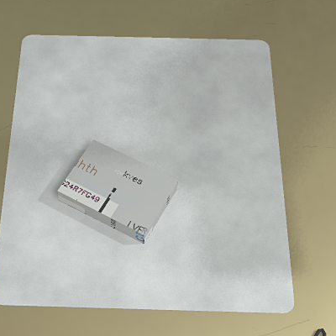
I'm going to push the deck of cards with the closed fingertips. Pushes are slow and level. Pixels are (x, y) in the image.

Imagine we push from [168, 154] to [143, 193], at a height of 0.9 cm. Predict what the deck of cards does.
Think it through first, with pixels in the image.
In the image, it goes mostly down.
The center of mass is at [118, 190].
The push's line passes right of the center of mass.
Pushing down, right of the center of mass, turns it clockwise.
Answer: It slides, and turns clockwise by about 25° (seen from above).
